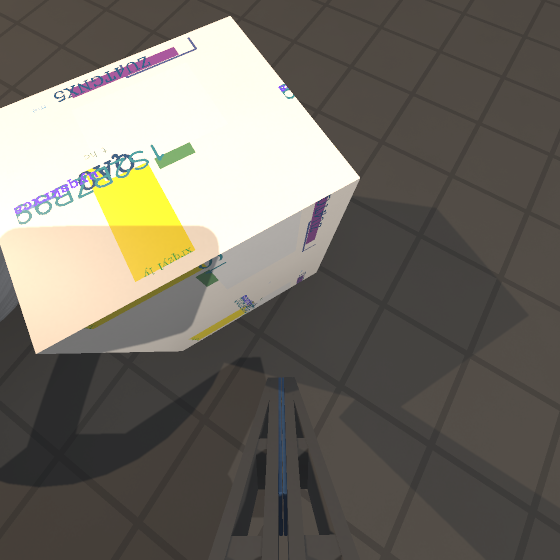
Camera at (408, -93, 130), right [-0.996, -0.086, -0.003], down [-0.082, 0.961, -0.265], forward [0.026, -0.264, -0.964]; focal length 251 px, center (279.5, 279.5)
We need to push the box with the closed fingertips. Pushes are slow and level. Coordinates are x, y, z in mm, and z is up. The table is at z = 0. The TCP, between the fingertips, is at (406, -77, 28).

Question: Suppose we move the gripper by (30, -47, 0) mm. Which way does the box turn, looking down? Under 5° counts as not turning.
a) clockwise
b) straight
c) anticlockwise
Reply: b

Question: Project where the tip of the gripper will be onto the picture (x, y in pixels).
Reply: (221, 266)

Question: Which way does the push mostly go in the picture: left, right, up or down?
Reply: up

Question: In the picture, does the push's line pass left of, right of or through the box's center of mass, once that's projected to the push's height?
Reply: Through it
